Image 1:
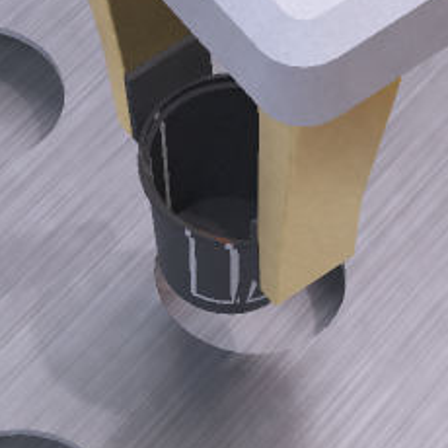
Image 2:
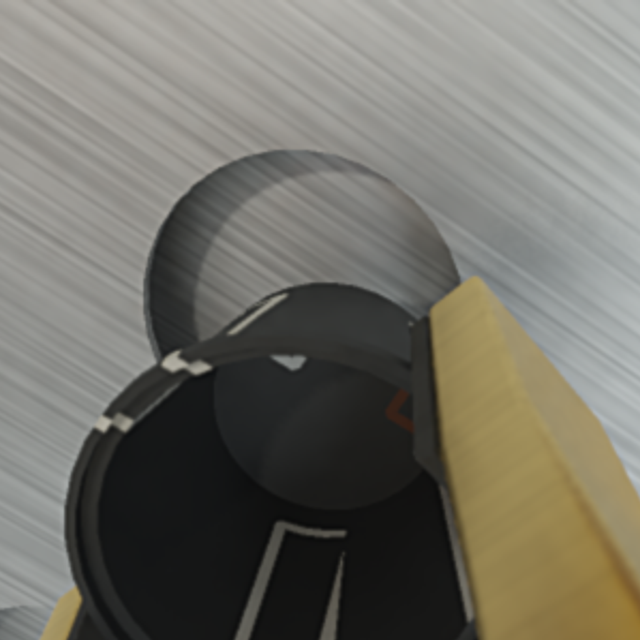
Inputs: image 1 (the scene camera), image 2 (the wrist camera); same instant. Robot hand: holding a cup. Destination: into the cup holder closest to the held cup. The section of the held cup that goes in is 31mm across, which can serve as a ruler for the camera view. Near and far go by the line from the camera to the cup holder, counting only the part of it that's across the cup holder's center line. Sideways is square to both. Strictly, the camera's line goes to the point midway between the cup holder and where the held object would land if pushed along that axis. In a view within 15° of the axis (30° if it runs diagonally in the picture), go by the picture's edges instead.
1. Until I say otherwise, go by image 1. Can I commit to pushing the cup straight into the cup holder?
Not yet. Swing the cup's back end 4.2 deg away from the viewer, pivoting on its leading end. Move the cup 5.8 mm to the right and 6.5 mm away from the viewer. Then guide it straight in.
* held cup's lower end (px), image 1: (227, 253)
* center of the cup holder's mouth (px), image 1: (250, 273)
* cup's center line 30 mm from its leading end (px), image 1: (238, 178)
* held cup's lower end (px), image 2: (330, 403)
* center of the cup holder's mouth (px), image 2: (303, 320)
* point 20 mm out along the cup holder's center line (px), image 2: (272, 367)
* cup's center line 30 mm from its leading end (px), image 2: (303, 514)
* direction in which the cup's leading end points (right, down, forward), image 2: [0.01, -0.46, 0.89]
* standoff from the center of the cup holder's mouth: 14.7 mm
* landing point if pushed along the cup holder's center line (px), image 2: (347, 366)
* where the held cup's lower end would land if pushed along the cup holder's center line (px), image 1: (220, 291)
